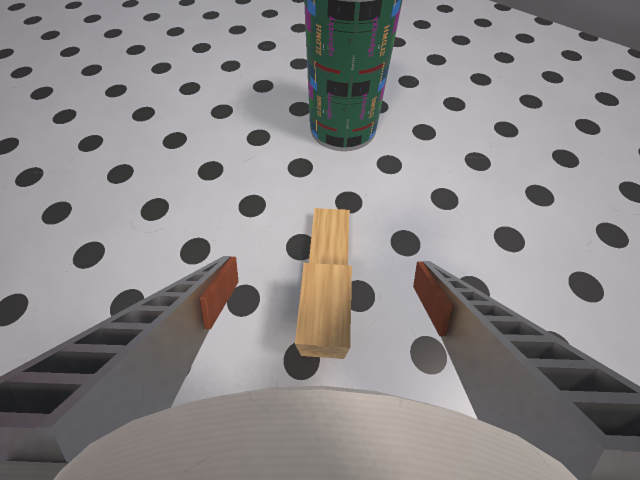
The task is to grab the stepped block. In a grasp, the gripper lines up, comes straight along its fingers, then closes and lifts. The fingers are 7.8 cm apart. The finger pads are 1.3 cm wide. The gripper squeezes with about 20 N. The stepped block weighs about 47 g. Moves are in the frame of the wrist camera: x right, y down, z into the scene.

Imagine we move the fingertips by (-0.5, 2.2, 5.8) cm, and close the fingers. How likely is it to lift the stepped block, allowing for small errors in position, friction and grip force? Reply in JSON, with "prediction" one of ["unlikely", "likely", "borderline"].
{"prediction": "likely"}
